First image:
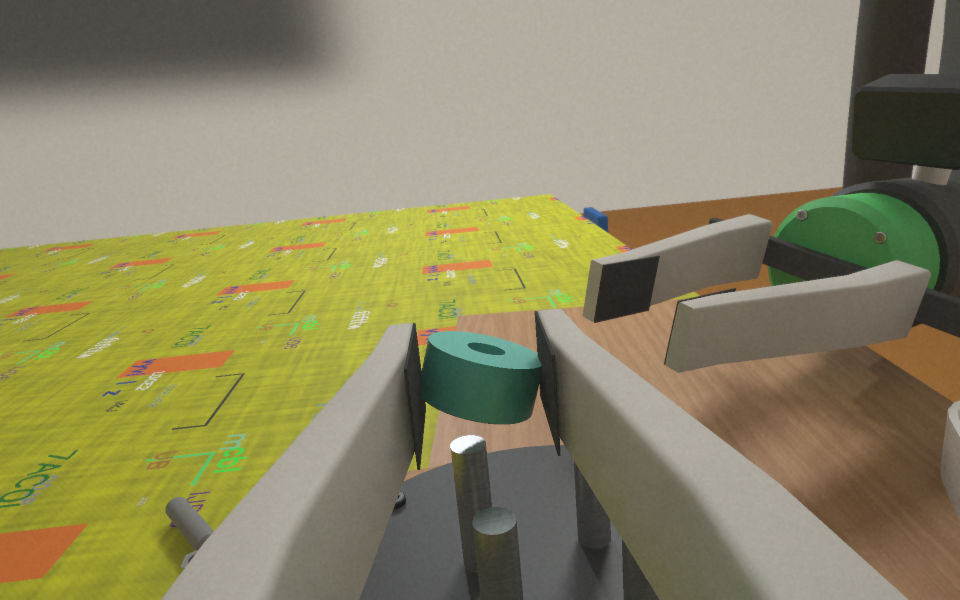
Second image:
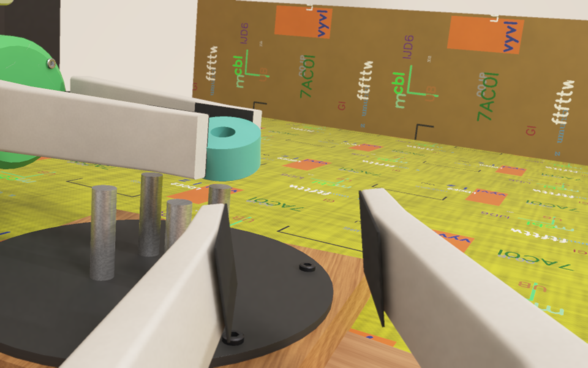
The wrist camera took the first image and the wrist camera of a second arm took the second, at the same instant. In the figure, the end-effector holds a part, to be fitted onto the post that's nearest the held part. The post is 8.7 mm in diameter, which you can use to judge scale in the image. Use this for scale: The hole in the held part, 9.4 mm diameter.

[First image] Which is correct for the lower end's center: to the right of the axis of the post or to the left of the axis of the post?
right

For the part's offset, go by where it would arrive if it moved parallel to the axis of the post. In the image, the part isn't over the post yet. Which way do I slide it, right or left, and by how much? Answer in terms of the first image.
Left, 2.8 mm

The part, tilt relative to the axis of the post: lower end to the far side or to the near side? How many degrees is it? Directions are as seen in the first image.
near side, 6°

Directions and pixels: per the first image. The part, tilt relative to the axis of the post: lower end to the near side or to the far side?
near side

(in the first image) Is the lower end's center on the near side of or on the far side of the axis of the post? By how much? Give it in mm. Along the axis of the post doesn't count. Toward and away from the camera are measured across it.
far side, 2.8 mm

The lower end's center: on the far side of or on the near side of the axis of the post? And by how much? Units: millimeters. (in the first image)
far side, 2.8 mm

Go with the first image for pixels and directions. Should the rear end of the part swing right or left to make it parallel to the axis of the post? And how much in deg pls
left, 17°

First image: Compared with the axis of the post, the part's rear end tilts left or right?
right
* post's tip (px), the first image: x=468, y=444
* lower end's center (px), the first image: x=475, y=400
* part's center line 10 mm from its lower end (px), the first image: x=483, y=361
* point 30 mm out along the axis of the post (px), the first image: x=455, y=328
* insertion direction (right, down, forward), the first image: [0.09, 0.95, 0.29]
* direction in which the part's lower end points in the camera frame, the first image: [-0.20, 0.96, 0.17]
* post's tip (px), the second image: x=220, y=186
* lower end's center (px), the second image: x=223, y=163
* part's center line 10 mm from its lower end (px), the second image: x=223, y=140
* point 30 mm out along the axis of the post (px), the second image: x=225, y=110
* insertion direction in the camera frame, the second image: [-0.09, 0.97, 0.21]
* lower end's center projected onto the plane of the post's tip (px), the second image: x=221, y=188
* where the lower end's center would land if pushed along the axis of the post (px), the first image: x=478, y=437

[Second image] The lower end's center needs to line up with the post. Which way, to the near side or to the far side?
far side

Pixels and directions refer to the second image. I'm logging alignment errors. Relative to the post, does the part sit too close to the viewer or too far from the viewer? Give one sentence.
It sits too close to the viewer.

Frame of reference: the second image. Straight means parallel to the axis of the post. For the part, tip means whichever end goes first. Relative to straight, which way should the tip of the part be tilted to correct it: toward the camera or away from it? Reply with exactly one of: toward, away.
toward

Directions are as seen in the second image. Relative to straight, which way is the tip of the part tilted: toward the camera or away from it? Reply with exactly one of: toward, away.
away
